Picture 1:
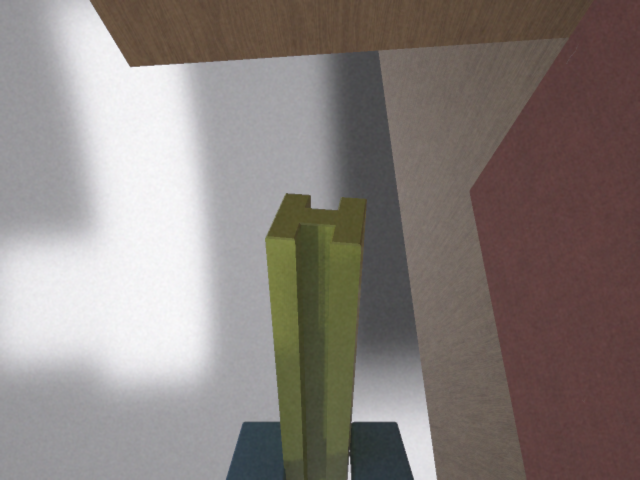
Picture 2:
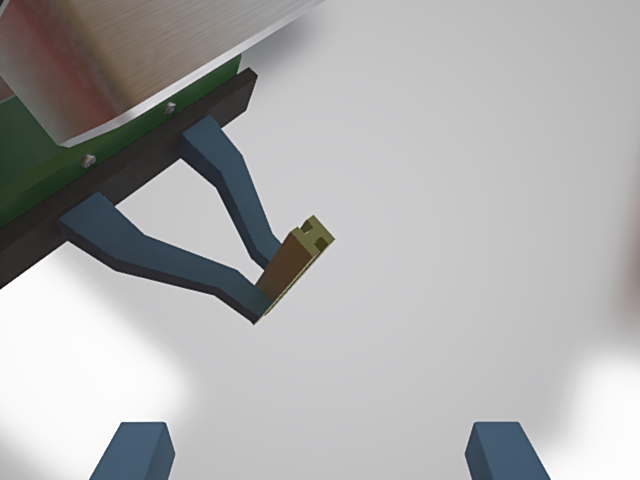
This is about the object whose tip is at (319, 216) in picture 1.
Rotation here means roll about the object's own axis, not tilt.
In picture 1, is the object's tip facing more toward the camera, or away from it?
Toward

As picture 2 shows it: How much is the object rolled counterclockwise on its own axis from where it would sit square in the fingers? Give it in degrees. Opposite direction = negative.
-8

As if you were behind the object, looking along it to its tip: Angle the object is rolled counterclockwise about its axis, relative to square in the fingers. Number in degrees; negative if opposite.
+8

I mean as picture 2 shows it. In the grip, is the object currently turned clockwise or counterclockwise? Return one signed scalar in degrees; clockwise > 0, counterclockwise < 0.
+8
